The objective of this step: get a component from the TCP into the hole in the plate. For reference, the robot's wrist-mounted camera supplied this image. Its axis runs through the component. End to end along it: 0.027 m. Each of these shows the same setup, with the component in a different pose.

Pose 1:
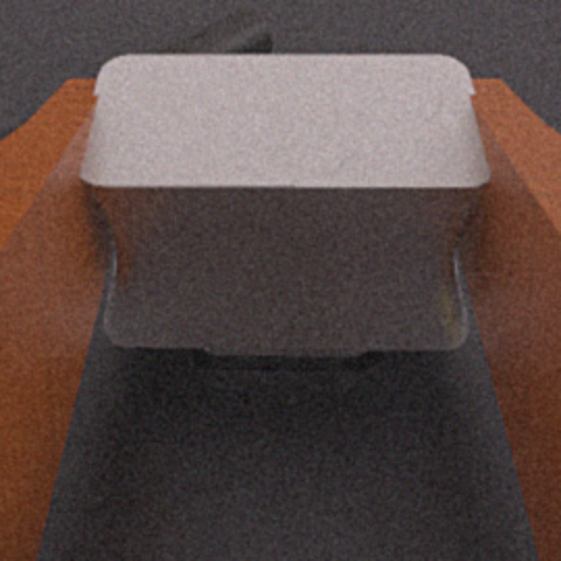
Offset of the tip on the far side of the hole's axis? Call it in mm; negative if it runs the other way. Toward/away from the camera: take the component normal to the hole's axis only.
0
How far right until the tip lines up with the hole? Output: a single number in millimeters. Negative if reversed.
0
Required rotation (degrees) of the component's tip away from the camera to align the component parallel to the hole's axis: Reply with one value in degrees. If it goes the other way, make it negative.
0

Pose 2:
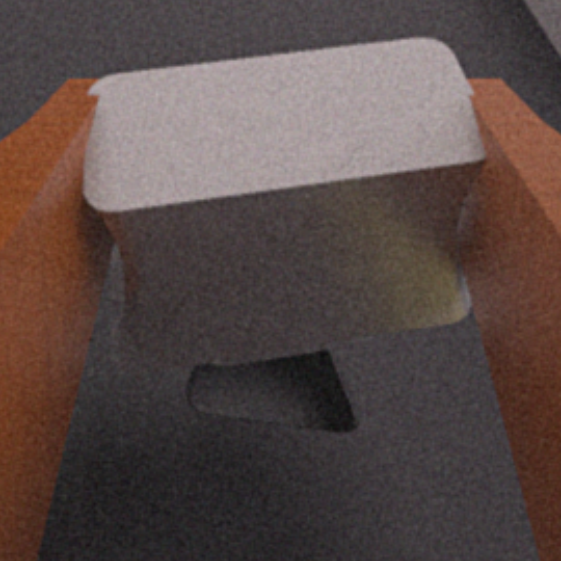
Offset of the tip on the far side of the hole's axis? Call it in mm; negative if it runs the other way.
-2
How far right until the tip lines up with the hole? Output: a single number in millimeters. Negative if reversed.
+1
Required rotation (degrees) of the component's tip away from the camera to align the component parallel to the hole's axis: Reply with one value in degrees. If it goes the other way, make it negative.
-11

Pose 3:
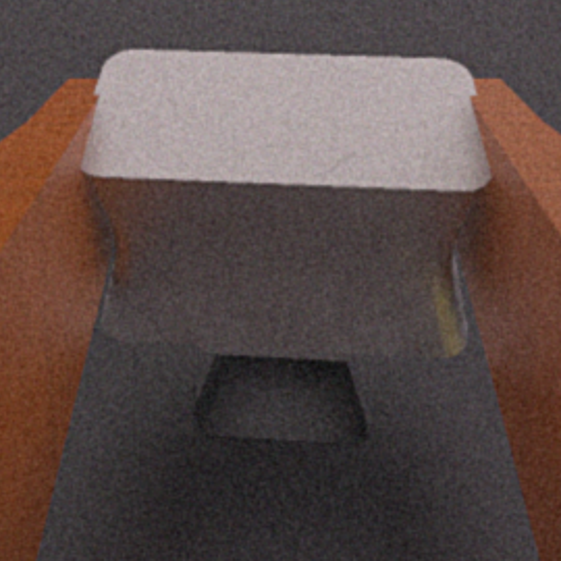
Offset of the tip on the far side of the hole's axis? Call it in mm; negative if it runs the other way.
0
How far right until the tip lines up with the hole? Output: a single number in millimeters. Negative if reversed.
0
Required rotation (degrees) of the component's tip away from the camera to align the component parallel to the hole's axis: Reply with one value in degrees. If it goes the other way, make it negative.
0

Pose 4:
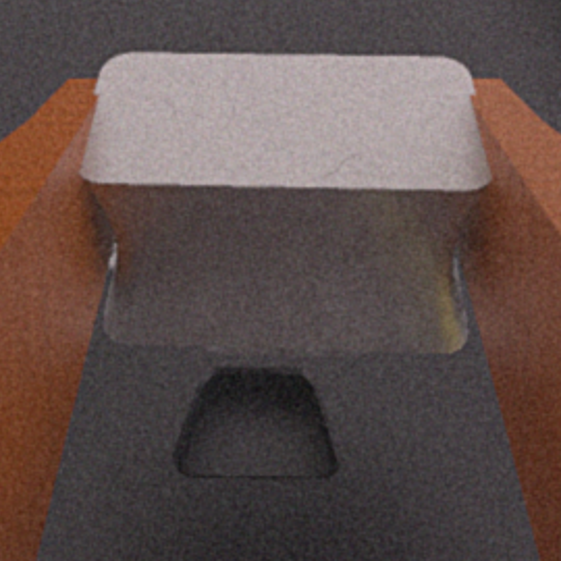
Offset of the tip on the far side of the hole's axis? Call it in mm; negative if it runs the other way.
-1
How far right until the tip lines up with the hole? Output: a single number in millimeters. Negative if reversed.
-3
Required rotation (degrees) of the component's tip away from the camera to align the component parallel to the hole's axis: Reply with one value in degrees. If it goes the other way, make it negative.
0

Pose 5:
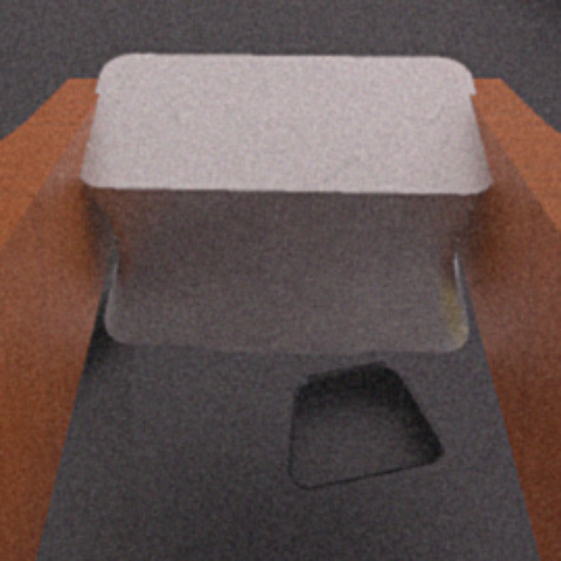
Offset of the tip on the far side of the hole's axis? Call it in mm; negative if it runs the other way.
-2
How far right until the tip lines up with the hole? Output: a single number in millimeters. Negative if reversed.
+9
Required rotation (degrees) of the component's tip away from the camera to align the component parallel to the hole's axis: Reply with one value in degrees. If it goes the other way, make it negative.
+2

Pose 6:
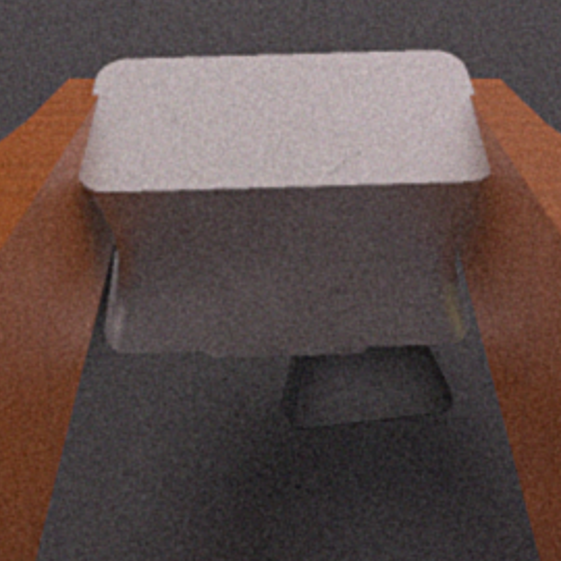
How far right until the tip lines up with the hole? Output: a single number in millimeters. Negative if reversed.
+7
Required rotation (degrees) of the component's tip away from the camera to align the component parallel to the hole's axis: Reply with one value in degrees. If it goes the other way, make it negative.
0

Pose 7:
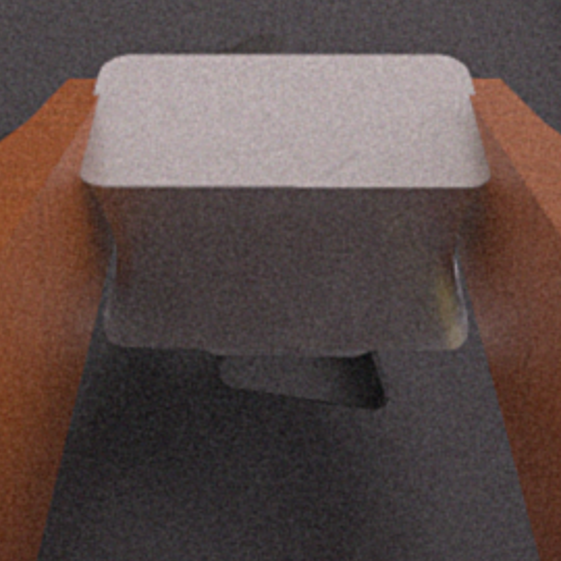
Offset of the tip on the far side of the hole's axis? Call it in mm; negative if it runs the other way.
-2
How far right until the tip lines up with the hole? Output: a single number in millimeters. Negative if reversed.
+3

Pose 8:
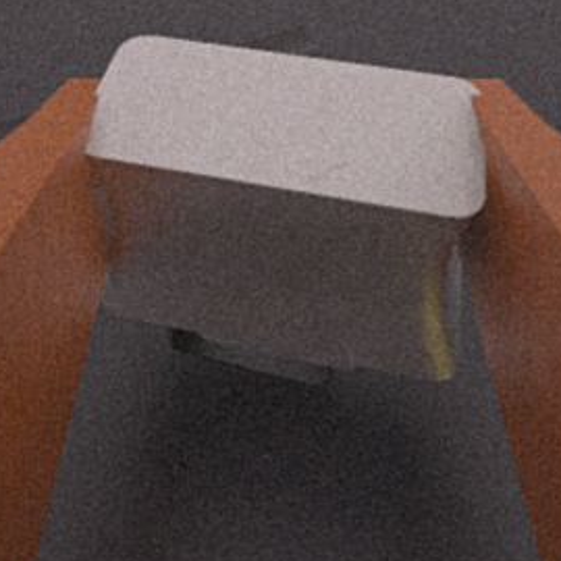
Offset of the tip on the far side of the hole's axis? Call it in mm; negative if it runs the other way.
-4
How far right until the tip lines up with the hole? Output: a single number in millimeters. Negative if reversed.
-3
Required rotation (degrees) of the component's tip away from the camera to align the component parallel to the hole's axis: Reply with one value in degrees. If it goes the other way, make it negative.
0
